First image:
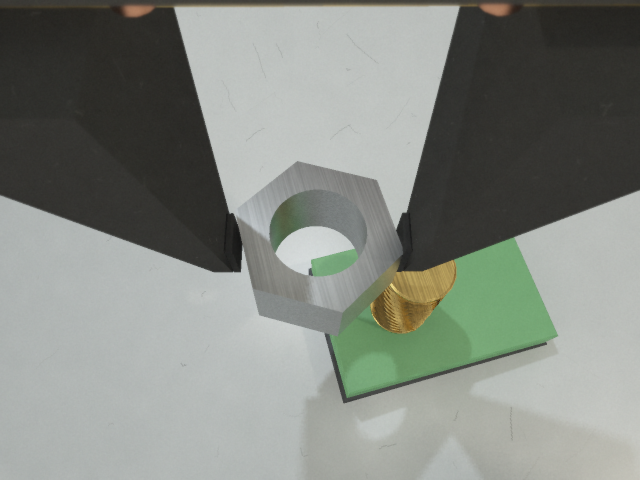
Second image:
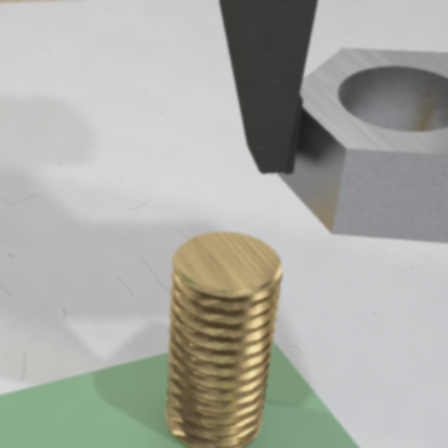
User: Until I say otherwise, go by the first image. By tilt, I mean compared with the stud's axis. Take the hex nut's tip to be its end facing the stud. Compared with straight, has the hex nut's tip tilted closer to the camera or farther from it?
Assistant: Closer to the camera.

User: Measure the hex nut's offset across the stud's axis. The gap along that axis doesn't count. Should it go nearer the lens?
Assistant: No

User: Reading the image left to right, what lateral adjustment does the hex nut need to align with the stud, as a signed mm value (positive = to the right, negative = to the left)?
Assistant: +30 mm

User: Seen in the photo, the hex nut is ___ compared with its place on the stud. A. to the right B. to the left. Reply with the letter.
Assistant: B
